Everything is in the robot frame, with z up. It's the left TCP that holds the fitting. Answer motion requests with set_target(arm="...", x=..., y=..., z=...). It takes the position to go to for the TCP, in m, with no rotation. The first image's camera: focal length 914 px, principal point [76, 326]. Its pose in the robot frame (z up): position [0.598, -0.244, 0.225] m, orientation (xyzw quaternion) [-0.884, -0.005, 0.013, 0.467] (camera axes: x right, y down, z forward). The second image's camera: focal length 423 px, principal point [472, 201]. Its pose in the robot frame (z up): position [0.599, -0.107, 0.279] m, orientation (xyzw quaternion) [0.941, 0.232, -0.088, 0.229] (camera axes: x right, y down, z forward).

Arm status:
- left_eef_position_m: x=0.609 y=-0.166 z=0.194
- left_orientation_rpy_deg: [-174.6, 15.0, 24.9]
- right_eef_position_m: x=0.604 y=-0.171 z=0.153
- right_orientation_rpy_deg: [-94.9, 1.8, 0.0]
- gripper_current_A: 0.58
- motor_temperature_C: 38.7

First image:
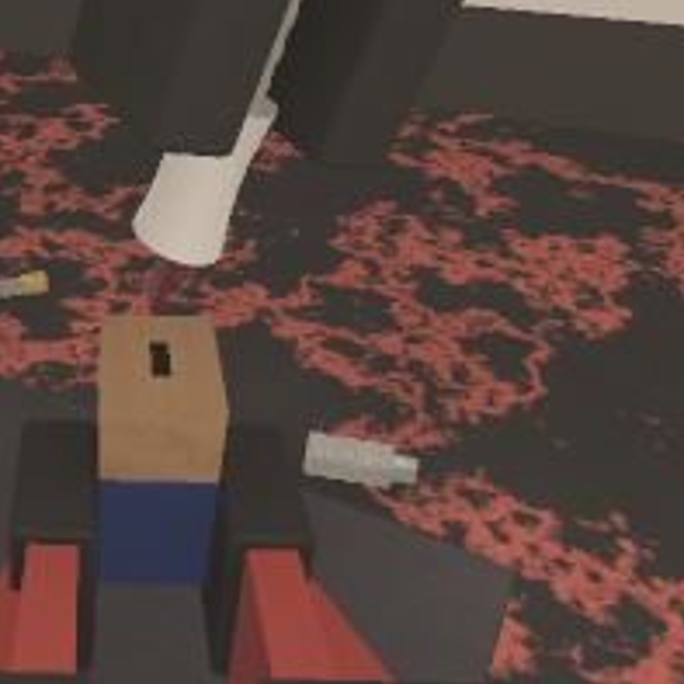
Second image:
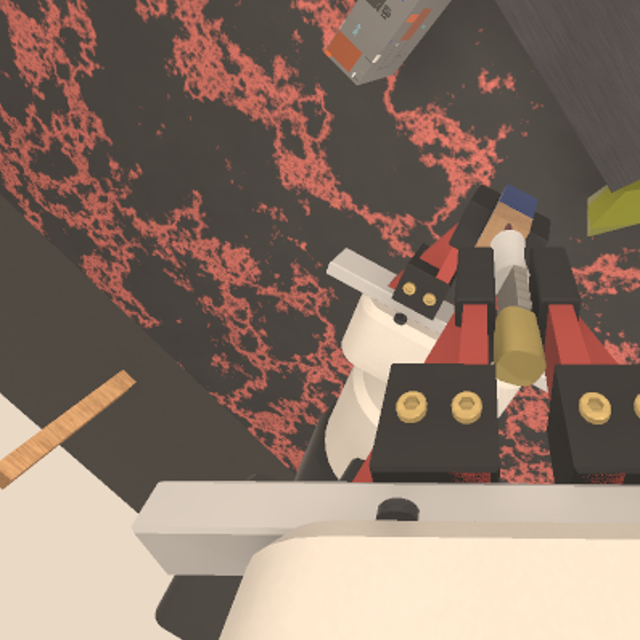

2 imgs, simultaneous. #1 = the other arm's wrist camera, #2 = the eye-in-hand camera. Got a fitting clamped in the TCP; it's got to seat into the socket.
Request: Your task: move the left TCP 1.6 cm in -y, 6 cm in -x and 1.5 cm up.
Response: set_target(arm="left", x=0.549, y=-0.182, z=0.209)

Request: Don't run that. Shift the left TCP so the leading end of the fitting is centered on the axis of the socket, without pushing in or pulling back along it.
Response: set_target(arm="left", x=0.610, y=-0.172, z=0.194)
